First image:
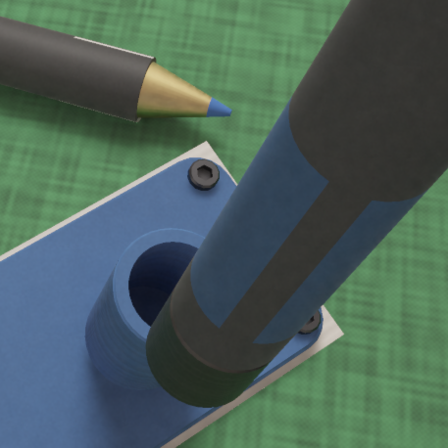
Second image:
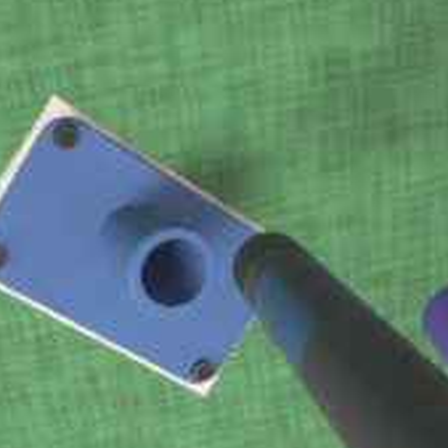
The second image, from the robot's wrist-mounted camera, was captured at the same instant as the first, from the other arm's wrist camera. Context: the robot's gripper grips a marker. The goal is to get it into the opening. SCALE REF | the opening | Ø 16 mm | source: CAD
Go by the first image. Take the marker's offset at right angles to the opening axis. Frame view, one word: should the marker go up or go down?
up

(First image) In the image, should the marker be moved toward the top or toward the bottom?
Top

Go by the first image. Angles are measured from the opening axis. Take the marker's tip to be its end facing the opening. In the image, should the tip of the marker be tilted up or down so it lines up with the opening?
up

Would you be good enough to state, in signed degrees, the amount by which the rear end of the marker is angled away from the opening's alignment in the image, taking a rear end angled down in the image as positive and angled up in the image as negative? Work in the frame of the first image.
-11°
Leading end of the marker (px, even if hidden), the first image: [197, 357]
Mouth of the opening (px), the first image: [176, 288]
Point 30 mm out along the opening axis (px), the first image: [225, 227]
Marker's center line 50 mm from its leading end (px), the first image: [344, 161]
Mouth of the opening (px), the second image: [174, 273]
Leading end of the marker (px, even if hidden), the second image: [268, 266]
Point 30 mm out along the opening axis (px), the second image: [222, 310]
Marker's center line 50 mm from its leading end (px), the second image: [341, 351]
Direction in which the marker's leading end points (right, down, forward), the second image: [-0.07, -0.27, 0.96]
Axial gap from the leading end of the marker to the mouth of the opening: 18.4 mm
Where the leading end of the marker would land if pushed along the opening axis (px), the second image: [235, 248]
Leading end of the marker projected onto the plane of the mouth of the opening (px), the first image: [169, 381]
